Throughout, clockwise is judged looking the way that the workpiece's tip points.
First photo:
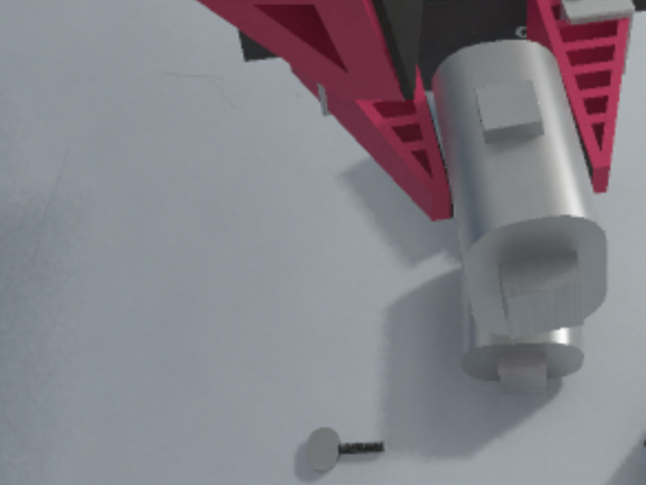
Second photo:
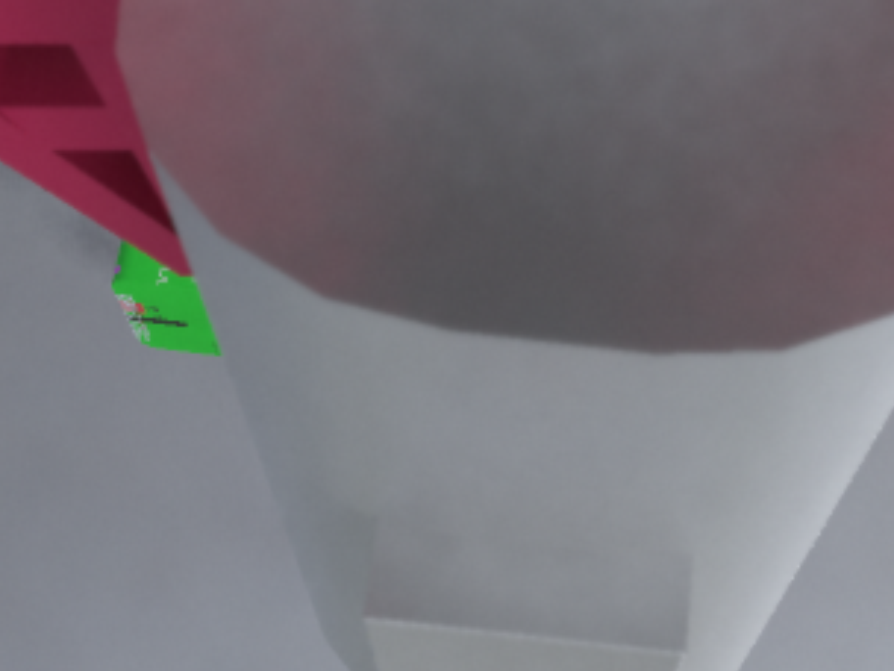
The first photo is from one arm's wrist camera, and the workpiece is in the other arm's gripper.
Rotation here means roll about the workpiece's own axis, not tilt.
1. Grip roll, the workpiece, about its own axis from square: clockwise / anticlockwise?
clockwise
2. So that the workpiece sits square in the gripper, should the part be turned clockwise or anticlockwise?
anticlockwise
